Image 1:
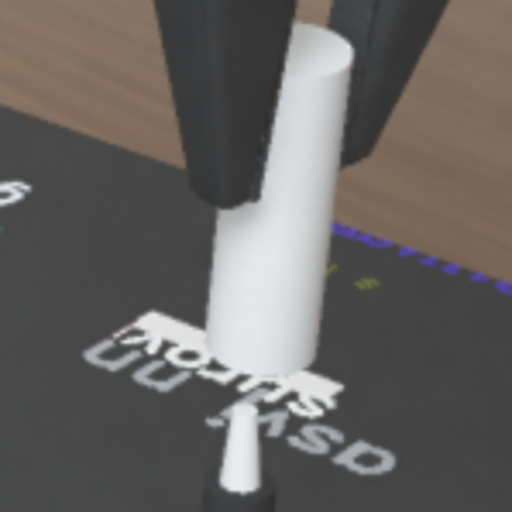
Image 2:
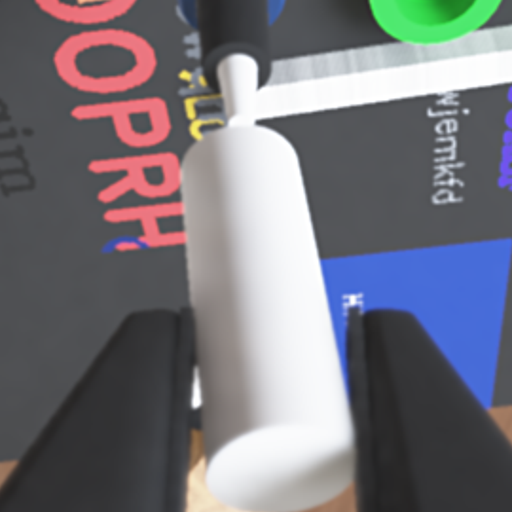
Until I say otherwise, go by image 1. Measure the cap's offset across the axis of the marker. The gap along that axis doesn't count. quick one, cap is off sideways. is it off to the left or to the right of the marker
to the right
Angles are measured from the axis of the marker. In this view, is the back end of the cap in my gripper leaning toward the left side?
No
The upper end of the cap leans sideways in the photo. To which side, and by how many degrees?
Right, 2°
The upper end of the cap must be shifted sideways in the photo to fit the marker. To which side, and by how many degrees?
Left, 2°
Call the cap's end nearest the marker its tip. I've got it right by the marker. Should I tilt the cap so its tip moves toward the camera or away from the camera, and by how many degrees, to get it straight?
Tip toward the camera, 5°
